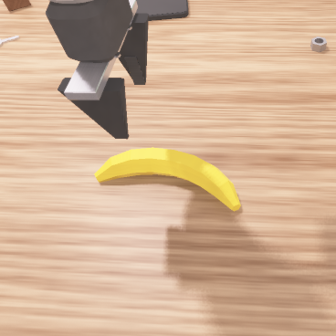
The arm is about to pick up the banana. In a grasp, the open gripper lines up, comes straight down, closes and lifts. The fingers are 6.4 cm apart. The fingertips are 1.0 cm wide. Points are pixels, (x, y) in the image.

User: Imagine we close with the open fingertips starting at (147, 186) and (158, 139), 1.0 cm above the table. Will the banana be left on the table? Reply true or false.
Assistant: false
